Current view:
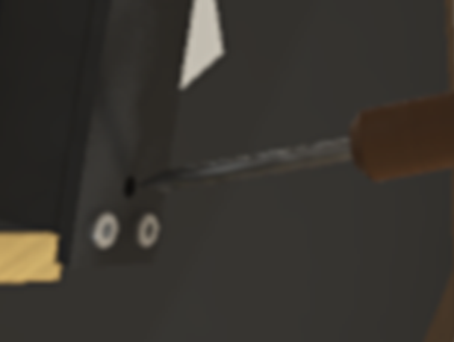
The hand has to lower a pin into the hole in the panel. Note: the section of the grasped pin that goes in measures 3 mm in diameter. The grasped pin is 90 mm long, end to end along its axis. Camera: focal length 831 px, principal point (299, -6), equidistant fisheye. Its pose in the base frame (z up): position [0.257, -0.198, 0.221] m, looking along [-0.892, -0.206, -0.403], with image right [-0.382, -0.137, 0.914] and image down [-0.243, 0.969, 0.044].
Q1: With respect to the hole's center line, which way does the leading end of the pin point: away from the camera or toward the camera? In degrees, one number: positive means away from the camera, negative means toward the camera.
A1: -5
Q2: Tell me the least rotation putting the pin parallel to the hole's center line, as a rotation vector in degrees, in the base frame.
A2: [-17, 6, 0]
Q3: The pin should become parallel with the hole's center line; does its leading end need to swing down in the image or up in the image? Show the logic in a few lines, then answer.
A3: Leading end at (139, 184)
30 mm back along its center line: (336, 151)
If it were straight, that would be at (330, 218)
The difference has a component of 67.5 px up in the image
At about 7.5 px/mm, that's 67.5 / 7.5 = 9.0 mm
Its tail end leans asin(9.0 / 30) = 17° that way, so its leading end points down in the image
=> up
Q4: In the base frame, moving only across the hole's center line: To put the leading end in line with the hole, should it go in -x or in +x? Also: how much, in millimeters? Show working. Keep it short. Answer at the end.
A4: Move down in the image ≈ 0.6 mm, along [0.06, 1.00, 0.00]
Move away from the camera ≈ -0.2 mm, along [-1.00, 0.06, 0.00]
x: 0.6 × 0.06 + -0.2 × -1.0 = 0.2 mm
=> +x, 0.2 mm
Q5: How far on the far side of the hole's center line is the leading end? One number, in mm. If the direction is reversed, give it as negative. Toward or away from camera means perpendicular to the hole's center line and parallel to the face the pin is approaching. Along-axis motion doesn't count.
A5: 0.2
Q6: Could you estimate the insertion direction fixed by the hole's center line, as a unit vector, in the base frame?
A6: [0.00, 0.00, -1.00]
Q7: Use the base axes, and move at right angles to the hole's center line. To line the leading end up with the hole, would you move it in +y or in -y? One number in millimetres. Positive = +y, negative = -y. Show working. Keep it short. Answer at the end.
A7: Move down in the image ≈ 0.6 mm, along [0.06, 1.00, 0.00]
Move away from the camera ≈ -0.2 mm, along [-1.00, 0.06, 0.00]
y: 0.6 × 1.0 + -0.2 × 0.06 = 0.6 mm
=> 0.6
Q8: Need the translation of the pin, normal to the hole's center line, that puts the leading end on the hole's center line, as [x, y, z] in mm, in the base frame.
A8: [0.2, 0.6, 0.0]
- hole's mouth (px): (129, 187)
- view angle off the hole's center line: 56°
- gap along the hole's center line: 1.4 mm
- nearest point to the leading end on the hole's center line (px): (137, 188)
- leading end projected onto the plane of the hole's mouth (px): (131, 183)
